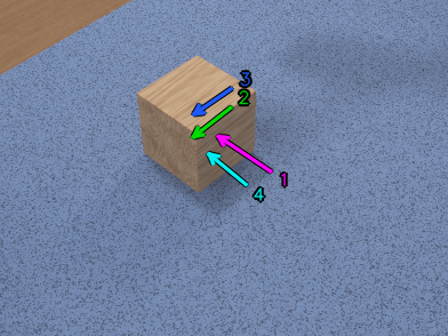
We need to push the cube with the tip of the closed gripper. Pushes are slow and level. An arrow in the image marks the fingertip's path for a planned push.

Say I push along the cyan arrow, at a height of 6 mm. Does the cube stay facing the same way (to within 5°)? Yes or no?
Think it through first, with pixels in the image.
The push goes from (246, 184) to (209, 154).
In the image, it goes mostly left.
The center of mass is at (197, 123). Projected to the push's height, it's at (198, 146).
The push's line passes through the center of mass.
Pushing left, through the center of mass, slides it with almost no turn.
Answer: Yes
